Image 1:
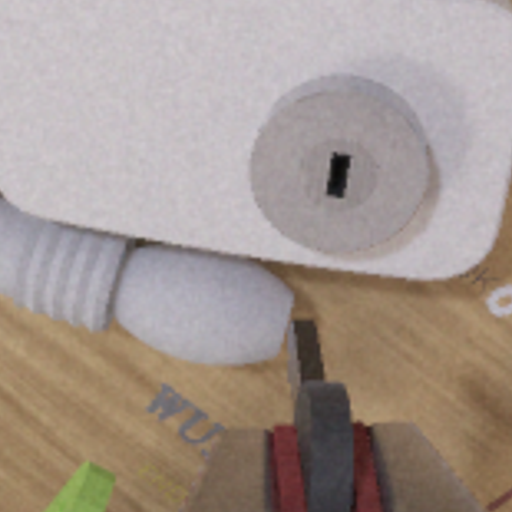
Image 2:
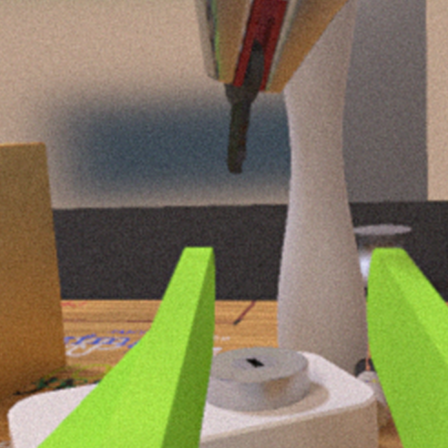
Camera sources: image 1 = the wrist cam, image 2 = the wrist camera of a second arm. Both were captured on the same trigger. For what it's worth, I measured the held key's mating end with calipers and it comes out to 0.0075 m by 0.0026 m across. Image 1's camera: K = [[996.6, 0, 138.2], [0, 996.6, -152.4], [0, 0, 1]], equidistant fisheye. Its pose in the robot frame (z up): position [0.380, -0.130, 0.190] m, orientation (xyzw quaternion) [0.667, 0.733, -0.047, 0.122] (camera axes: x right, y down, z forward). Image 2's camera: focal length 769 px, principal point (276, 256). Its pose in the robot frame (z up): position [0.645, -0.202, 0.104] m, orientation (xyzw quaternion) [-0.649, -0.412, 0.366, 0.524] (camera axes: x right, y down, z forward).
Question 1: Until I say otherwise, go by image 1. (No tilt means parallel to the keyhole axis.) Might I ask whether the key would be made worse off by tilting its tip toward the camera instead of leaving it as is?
No
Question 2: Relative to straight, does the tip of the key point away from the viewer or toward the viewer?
away
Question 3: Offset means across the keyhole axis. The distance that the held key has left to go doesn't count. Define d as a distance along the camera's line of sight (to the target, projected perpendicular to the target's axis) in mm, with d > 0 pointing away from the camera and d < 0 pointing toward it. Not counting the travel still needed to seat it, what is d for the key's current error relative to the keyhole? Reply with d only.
-2.6
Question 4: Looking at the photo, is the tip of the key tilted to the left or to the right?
To the left.
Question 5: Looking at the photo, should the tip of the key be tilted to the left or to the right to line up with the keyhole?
To the right.
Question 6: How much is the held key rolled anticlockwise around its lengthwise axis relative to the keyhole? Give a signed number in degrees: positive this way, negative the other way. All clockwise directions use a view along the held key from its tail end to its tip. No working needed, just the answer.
3
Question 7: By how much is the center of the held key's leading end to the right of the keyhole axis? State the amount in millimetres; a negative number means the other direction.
-1.9
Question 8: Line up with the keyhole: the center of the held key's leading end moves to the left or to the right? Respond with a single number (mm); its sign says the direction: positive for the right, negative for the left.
1.9
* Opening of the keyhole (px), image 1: (338, 175)
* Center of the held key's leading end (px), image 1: (298, 333)
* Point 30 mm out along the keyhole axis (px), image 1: (325, 261)
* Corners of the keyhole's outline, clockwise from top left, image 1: (332, 152), (351, 154), (344, 198), (325, 195)
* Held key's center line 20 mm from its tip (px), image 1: (312, 429)
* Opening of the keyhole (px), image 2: (255, 362)
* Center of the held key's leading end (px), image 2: (235, 173)
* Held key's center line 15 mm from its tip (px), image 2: (239, 118)
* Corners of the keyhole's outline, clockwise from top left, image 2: (244, 359), (255, 357), (265, 365), (255, 367)
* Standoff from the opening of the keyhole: 53.3 mm
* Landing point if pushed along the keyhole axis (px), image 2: (245, 361)
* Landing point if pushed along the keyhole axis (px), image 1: (329, 160)
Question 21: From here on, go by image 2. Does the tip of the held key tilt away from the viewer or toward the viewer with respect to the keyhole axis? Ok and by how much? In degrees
Toward, 7 deg
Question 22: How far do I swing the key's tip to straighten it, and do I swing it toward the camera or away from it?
7°, away from the camera
